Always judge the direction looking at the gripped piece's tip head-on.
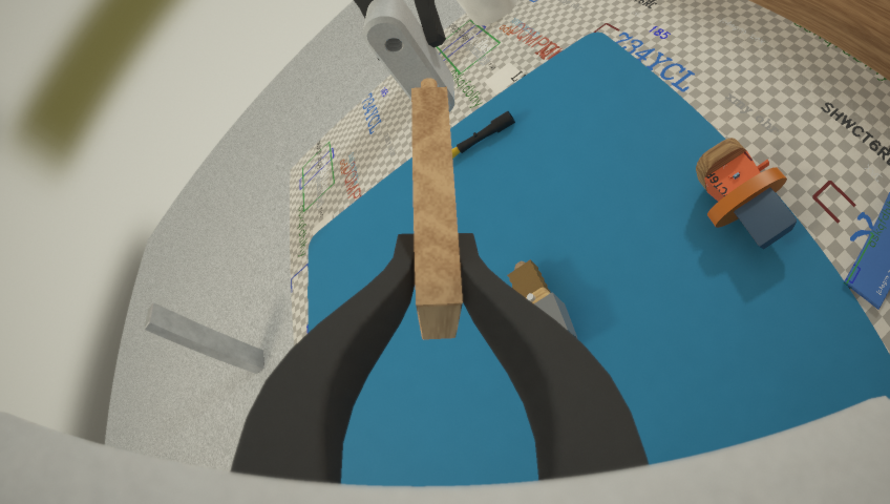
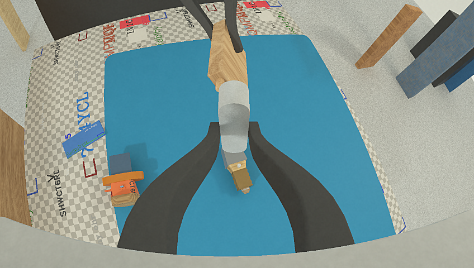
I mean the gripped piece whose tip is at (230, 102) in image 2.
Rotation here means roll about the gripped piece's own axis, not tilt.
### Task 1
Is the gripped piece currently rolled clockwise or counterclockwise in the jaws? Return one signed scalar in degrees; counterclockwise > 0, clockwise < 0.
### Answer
0
